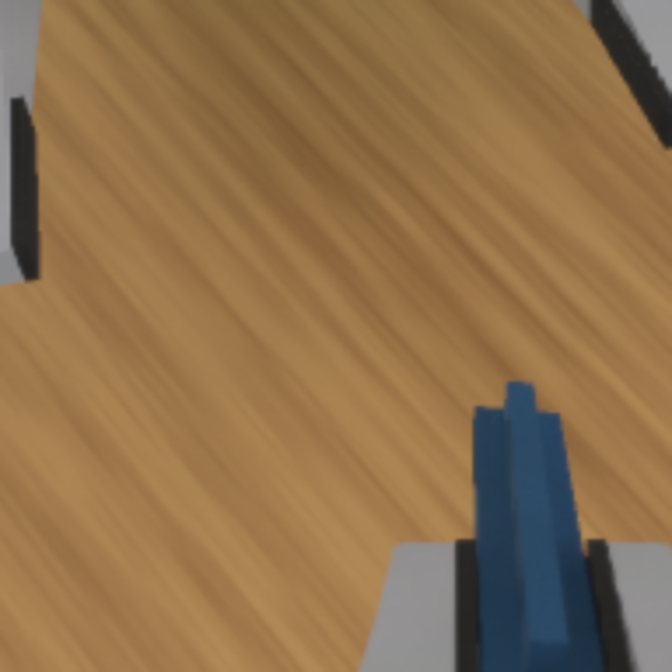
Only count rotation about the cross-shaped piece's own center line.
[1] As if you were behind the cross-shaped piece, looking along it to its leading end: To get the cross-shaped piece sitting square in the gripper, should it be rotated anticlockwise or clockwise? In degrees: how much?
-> Anticlockwise, 5°
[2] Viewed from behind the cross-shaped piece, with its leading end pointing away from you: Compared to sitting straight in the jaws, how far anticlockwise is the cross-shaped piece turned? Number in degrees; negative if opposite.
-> -5
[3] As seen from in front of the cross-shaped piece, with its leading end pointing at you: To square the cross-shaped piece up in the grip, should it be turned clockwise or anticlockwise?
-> Clockwise
